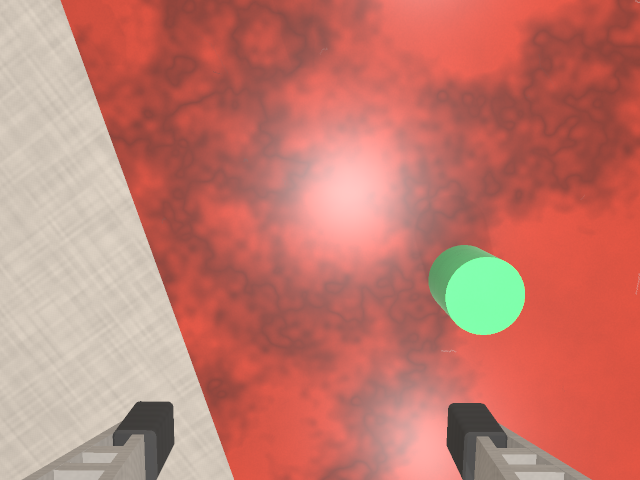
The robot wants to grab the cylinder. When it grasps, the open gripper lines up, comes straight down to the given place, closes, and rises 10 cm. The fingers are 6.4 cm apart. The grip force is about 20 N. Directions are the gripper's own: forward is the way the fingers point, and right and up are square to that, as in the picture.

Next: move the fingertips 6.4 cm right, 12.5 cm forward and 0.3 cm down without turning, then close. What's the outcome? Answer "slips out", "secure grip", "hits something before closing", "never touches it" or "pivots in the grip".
secure grip

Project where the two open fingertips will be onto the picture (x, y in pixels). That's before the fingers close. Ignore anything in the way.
(380, 302) and (517, 303)

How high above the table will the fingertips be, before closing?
1.9 cm

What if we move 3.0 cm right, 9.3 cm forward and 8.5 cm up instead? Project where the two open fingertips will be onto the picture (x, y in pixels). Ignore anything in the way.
(308, 100) and (474, 102)

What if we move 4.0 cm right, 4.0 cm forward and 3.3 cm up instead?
(339, 257) and (550, 259)

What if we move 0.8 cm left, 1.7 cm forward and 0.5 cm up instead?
(161, 376) and (403, 378)

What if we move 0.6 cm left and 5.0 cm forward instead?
(195, 351) and (391, 352)

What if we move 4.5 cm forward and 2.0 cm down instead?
(211, 416) and (410, 417)

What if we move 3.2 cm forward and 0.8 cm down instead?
(202, 397) and (419, 398)
